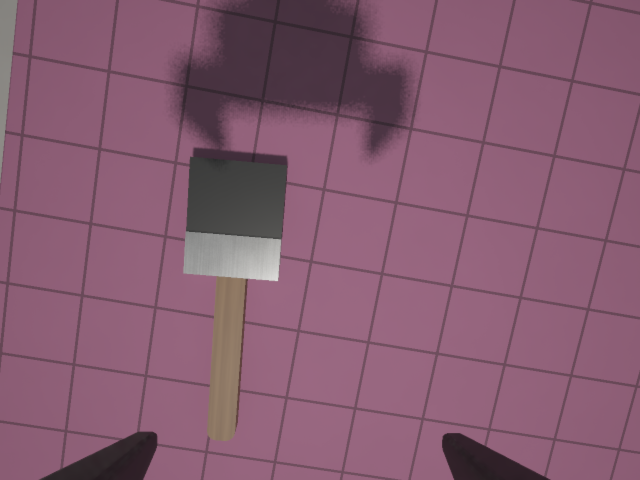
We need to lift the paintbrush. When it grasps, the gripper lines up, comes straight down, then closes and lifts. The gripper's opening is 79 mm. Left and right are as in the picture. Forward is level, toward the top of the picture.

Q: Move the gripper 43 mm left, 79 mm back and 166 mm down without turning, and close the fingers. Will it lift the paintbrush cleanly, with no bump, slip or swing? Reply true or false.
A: true

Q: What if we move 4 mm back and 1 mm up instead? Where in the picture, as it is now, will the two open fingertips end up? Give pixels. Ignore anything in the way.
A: [157, 456] and [442, 457]

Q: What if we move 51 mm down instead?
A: [200, 365] and [403, 367]
